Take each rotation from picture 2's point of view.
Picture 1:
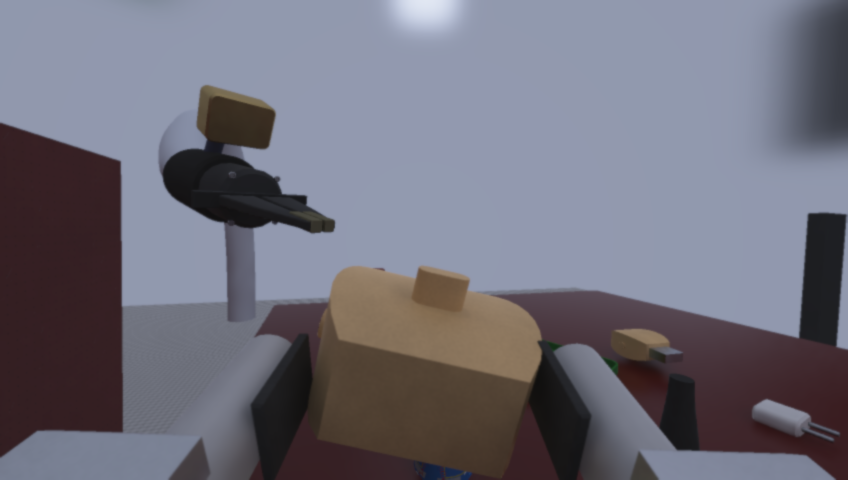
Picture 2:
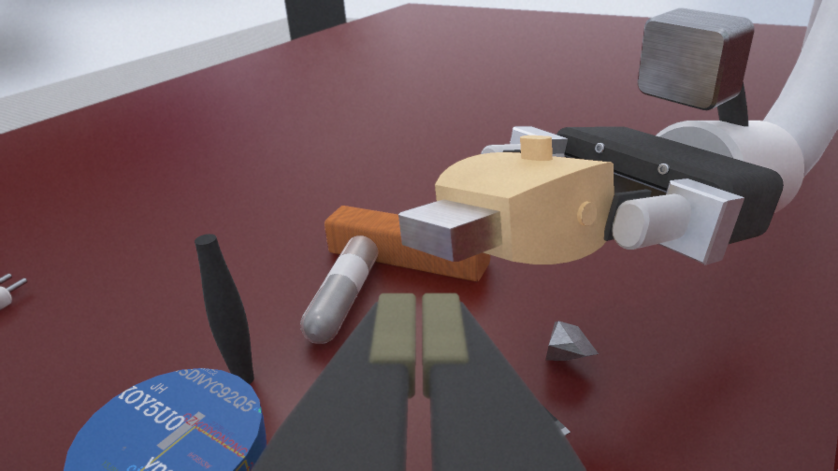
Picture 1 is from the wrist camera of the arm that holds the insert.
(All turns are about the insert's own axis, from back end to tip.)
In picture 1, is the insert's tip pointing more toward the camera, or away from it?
away

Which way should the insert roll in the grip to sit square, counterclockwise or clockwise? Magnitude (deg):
11.8 degrees clockwise
